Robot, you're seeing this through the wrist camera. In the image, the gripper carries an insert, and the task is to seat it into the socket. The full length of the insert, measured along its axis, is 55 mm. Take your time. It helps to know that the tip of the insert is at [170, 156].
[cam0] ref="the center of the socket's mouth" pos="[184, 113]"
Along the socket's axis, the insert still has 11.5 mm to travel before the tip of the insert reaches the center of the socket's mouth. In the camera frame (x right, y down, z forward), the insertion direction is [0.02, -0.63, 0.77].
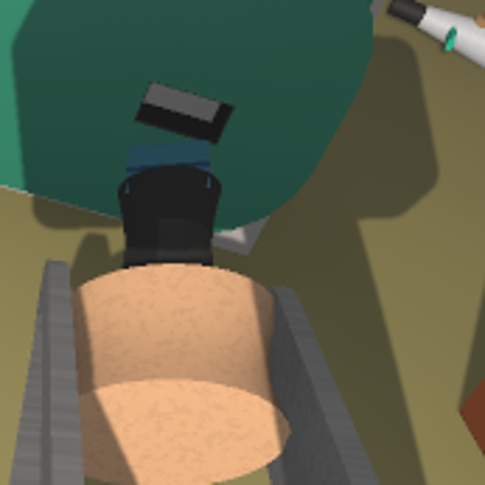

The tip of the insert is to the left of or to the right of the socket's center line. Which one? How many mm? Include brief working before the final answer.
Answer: Tip at [170, 156], socket at [184, 113]
Gap along the axis ≈ 11.5 mm
Pushed straight in, it lands at [164, 117]
Its miss has a component of 19.7 px to the left
Scale that way ≈ 6.57 px/mm
Offset = 19.7 / 6.57 = 3.0 mm
So: left, 3.0 mm

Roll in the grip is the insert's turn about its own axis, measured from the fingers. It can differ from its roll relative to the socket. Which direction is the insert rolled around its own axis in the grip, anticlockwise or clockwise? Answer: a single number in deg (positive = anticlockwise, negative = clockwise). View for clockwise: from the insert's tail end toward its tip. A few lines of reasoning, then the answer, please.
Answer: Across its tip, its midline runs from [132, 159] to [208, 153]
Square in the fingers, that would run from [133, 150] to [207, 162]
So it's rolled about 17° anticlockwise
So: 17

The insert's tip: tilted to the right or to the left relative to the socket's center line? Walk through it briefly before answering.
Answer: Tip at [170, 156]
50 mm back along its center line: [164, 402]
If it were straight, that would be at [200, 387]
The difference has a component of 38.6 px to the left
At about 8.85 px/mm, that's 38.6 / 8.85 = 4.4 mm
Its tail end leans asin(4.4 / 50) = 5° that way, so its tip points to the right
So: right

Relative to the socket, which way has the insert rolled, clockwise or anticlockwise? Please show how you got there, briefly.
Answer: Across its tip, its midline runs from [132, 159] to [208, 153]
Matched to the socket, that would run from [134, 145] to [205, 168]
So it's rolled about 27° anticlockwise
So: anticlockwise

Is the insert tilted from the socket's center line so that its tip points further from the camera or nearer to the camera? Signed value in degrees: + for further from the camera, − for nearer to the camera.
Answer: -2

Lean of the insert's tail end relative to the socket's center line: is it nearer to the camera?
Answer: no

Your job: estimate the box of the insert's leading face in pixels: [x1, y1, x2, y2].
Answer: [130, 139, 209, 173]

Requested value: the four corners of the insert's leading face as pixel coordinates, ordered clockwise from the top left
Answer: [130, 145], [207, 139], [209, 167], [134, 173]

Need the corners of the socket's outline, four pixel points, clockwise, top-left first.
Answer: [151, 82], [232, 107], [215, 143], [136, 120]
